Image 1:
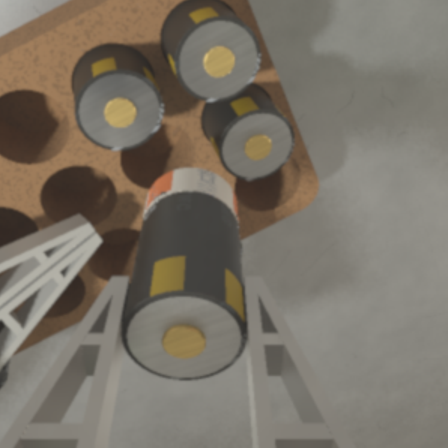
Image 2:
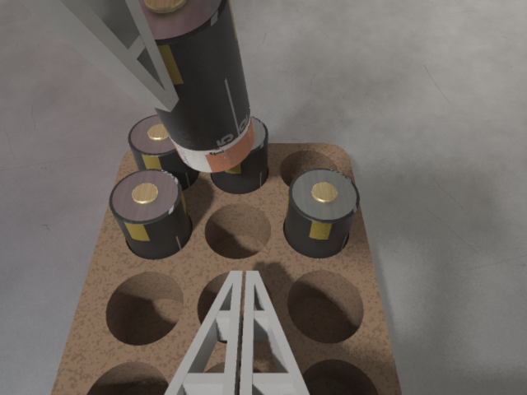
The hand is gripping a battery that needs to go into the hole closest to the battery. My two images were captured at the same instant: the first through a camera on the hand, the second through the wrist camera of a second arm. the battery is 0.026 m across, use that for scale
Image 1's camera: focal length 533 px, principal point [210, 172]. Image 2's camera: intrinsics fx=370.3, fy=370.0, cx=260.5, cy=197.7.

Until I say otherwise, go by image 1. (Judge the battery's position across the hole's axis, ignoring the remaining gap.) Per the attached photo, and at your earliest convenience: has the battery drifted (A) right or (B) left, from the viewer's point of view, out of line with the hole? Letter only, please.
A
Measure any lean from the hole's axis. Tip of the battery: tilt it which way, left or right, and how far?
12° to the left
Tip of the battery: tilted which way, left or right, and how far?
12° to the right
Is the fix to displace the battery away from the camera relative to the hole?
Yes
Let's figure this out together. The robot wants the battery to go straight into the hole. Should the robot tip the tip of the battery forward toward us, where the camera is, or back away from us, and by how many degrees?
Forward toward us, 4 degrees.
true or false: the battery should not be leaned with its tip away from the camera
true
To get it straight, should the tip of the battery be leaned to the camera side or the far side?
Lean it 4° to the camera side.
